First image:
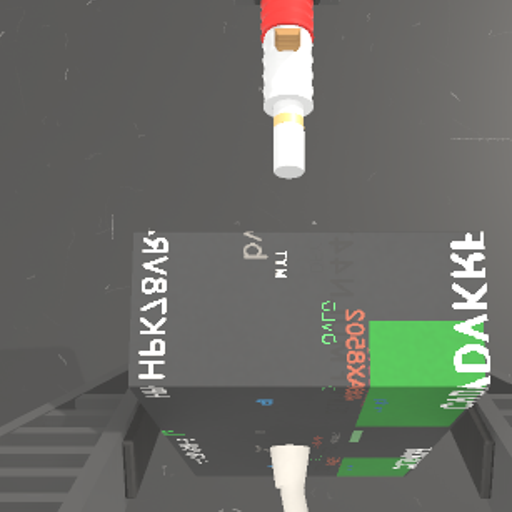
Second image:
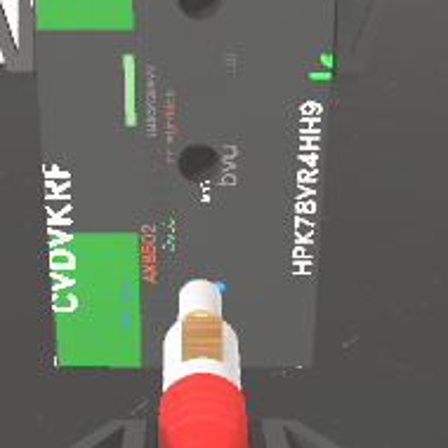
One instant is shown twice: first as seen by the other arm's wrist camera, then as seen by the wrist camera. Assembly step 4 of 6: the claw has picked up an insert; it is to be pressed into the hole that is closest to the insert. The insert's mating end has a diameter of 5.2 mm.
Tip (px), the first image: [289, 172]
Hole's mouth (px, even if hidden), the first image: [289, 335]
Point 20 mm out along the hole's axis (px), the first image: [289, 214]
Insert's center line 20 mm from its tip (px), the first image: [287, 63]
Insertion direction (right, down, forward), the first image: [0.00, 0.98, -0.21]
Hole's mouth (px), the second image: [199, 163]
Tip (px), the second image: [199, 297]
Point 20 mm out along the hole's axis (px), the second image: [199, 227]
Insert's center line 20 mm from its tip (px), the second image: [201, 384]
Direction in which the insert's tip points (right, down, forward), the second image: [-0.01, -0.59, 0.81]
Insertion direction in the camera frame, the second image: [0.01, -0.59, 0.81]
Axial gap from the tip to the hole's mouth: 29.6 mm
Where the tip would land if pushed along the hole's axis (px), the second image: [199, 196]
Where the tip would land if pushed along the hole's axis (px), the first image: [289, 343]
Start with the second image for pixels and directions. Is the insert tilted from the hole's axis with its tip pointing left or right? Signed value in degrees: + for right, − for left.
-0.6
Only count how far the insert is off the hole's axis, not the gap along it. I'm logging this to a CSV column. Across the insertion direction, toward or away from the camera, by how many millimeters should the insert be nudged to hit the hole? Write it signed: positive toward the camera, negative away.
4.8
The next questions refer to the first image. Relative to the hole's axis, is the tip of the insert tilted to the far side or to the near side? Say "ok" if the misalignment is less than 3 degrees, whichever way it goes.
ok
